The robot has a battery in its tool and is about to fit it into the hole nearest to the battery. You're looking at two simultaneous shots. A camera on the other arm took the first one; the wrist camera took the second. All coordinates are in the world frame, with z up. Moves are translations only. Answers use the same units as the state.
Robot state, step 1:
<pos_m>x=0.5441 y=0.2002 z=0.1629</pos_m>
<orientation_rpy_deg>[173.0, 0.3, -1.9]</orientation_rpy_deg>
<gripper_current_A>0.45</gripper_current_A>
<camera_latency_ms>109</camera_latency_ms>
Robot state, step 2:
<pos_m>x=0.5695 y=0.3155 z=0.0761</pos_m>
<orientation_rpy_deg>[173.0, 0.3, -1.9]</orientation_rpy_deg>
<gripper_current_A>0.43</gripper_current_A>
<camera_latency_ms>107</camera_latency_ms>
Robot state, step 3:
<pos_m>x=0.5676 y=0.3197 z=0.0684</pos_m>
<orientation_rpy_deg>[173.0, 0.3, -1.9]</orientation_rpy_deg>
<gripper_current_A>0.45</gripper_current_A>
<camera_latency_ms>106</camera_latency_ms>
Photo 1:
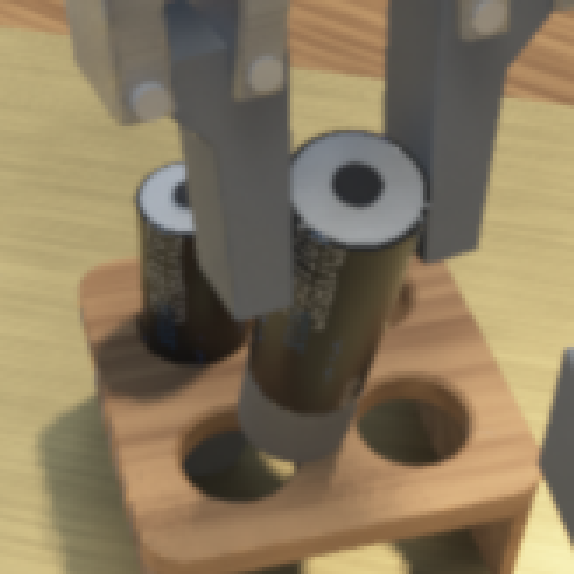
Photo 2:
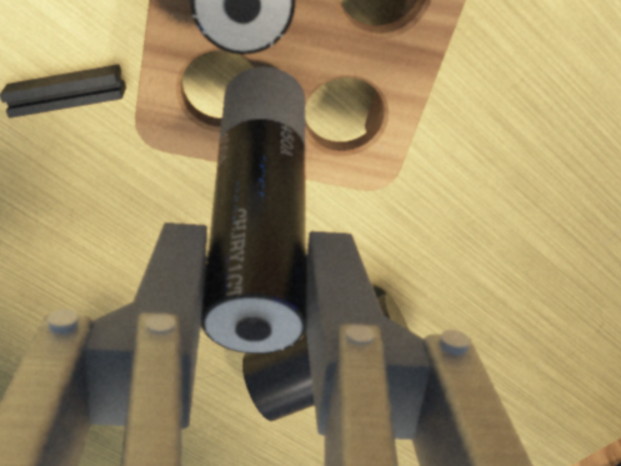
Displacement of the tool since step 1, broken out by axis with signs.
x=0.0235 y=0.1195 z=-0.0945
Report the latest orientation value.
[173.0, 0.3, -1.9]
